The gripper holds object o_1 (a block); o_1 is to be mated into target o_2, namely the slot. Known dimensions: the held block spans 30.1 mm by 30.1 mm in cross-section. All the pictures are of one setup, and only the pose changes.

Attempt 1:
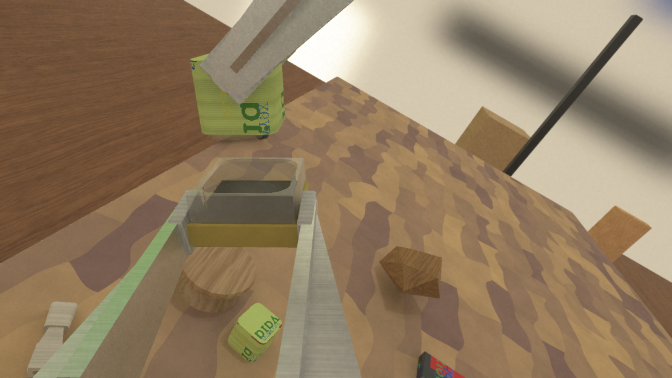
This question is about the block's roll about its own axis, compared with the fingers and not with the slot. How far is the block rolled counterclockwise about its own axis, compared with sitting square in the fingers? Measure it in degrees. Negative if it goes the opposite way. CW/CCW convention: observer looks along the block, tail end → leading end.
0

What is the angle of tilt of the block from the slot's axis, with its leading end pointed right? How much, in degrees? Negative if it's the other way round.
0

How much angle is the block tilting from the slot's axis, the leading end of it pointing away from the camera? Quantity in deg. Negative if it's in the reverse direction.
0

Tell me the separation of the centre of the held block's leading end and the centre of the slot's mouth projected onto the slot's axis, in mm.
22

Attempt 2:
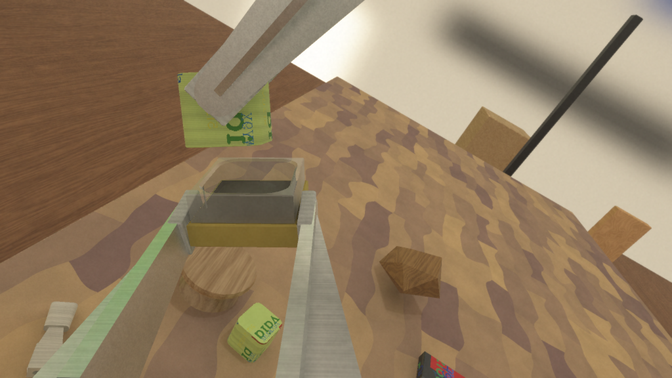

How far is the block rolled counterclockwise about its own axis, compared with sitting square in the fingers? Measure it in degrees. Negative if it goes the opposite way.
0

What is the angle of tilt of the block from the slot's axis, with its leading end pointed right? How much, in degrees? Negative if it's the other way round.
-2

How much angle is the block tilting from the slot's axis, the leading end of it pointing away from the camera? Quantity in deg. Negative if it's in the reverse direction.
-14

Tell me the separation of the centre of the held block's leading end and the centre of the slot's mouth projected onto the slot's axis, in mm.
16

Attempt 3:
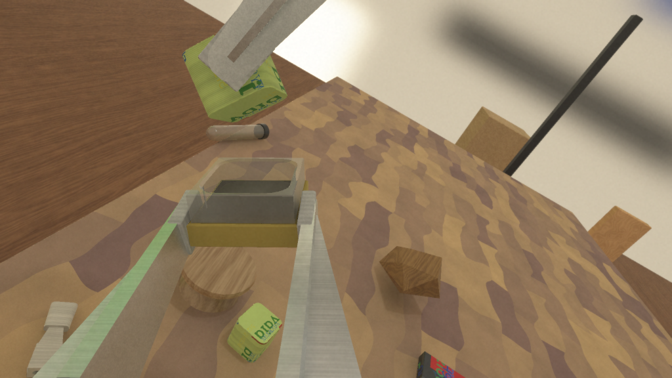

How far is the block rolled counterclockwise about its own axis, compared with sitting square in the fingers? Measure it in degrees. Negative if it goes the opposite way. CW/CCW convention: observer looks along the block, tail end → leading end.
-6

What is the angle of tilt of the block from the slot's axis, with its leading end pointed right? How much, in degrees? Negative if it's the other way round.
+17

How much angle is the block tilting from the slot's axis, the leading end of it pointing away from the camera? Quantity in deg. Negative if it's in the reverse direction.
-28

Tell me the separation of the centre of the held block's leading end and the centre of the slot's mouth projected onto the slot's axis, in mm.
28

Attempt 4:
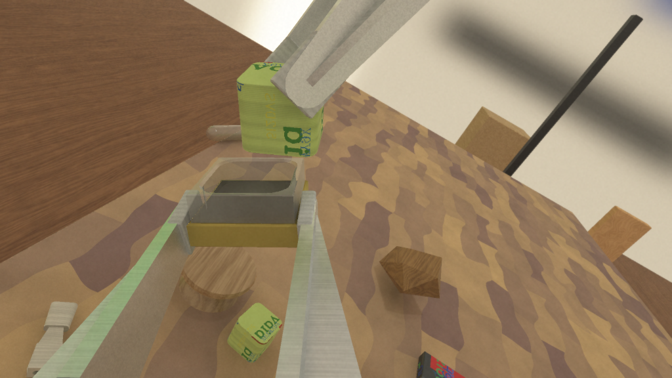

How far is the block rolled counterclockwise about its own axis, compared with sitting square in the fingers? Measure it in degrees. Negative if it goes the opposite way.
-24

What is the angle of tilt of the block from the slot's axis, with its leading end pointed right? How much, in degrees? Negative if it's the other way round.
-2

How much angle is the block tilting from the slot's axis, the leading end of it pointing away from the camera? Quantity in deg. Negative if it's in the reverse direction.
+9

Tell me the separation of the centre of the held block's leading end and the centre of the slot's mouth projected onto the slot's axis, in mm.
17

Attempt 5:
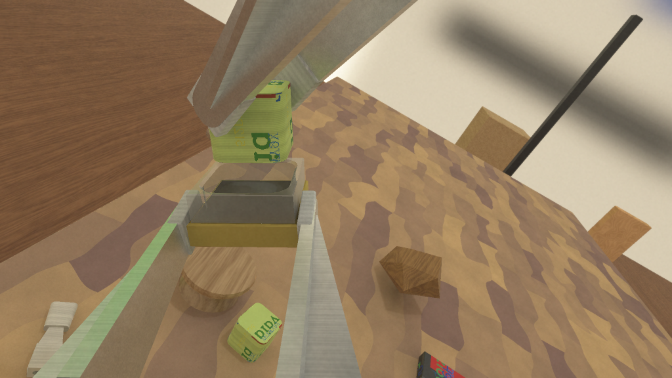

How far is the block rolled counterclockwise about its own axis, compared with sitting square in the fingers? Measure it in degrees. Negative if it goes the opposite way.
+29

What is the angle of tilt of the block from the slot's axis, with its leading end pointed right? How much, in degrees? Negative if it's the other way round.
0

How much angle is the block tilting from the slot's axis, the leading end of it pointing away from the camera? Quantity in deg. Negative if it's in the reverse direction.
0

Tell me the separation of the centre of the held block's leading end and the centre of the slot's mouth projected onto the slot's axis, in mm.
11

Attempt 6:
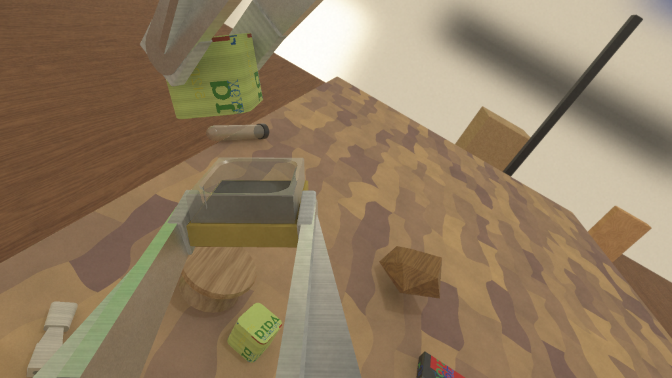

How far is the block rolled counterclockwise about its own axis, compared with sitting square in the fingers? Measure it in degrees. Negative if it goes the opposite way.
+26

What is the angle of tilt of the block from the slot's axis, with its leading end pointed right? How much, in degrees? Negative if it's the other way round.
+5

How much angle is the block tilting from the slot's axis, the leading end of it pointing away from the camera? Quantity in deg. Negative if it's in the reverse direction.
-3

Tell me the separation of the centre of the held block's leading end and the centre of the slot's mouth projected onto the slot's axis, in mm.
29

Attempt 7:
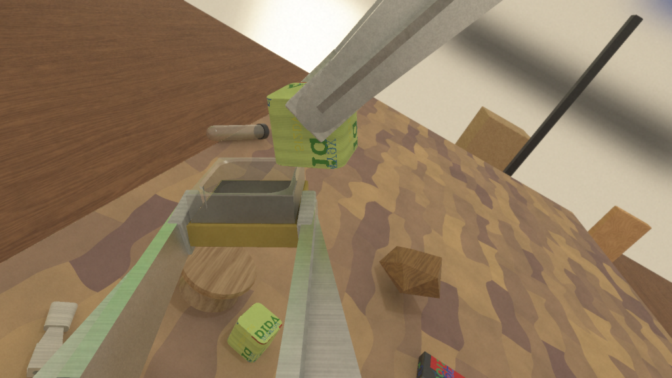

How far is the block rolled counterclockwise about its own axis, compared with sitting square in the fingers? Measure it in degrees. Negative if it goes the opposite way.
-16

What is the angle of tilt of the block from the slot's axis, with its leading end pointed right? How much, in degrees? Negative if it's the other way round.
+3

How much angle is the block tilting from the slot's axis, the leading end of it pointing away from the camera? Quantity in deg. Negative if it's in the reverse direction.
+1

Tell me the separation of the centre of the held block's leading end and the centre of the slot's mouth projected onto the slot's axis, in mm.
10

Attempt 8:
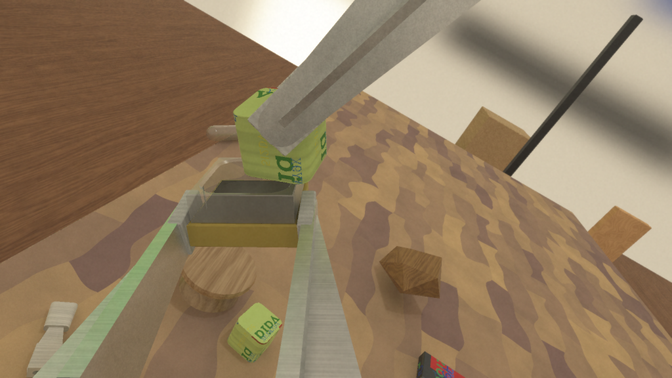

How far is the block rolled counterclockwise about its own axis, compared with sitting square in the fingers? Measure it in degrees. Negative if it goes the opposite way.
-16

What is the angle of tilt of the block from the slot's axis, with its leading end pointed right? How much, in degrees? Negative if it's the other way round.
+3

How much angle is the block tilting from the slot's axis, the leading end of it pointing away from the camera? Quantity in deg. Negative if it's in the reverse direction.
+11

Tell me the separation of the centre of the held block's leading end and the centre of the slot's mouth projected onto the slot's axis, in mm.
6
